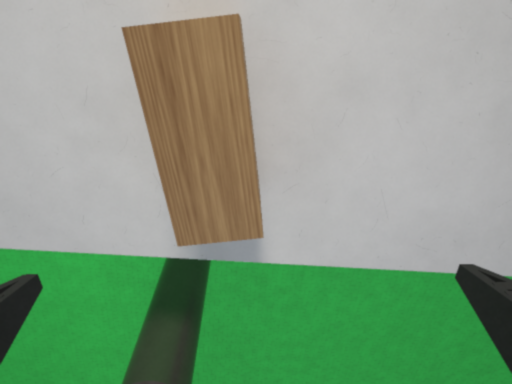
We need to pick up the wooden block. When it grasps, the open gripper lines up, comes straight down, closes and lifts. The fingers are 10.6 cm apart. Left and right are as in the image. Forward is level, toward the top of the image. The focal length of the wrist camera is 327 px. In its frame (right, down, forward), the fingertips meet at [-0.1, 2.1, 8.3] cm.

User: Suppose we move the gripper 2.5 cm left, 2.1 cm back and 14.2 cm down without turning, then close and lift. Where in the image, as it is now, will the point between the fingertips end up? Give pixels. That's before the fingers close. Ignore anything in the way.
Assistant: [212, 158]

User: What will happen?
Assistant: It's held firmly, and lifts cleanly.

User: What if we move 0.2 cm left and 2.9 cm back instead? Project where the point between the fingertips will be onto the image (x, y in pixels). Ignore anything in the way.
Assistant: [244, 352]

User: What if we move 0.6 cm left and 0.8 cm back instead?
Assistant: [229, 301]

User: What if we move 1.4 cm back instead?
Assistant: [251, 314]

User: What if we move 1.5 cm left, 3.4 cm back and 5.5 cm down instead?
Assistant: [216, 252]
